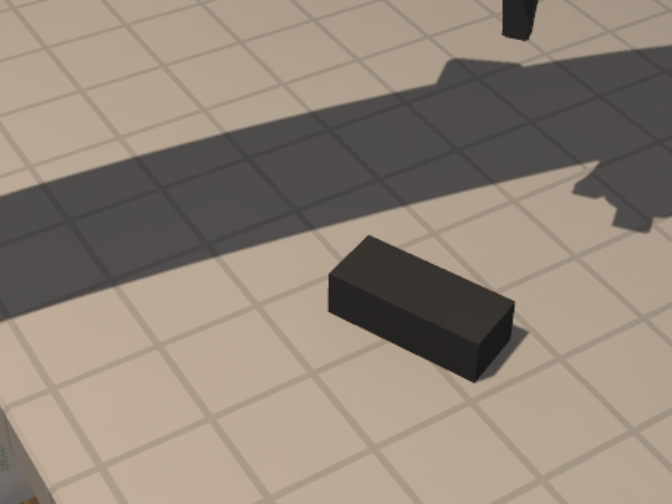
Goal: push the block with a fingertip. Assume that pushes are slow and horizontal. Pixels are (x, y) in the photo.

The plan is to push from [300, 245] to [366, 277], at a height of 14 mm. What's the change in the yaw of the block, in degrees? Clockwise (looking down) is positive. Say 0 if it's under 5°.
0
